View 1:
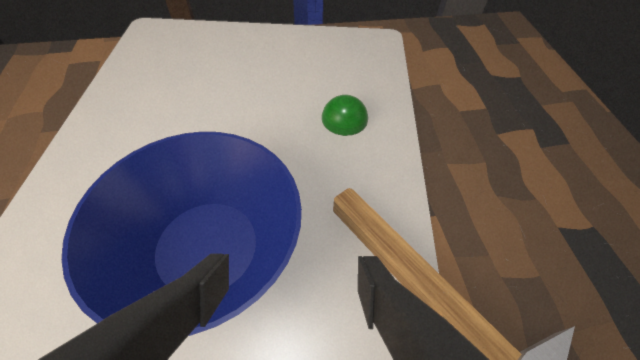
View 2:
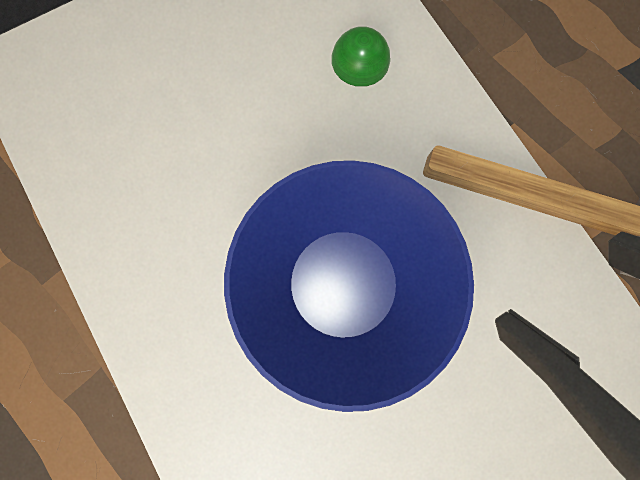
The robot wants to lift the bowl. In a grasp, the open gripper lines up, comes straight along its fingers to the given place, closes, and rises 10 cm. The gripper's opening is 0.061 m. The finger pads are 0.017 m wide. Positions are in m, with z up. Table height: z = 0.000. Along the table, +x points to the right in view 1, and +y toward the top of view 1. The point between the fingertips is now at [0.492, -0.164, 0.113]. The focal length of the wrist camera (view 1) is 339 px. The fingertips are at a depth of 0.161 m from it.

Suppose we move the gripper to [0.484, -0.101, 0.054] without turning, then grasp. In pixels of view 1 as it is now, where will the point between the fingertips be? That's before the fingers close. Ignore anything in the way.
[289, 216]

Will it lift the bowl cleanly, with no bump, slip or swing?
No

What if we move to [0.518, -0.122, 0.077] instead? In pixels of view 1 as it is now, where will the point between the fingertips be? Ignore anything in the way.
[339, 228]

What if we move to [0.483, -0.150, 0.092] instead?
[279, 262]

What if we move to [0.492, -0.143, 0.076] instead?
[297, 260]

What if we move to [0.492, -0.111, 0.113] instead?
[297, 181]
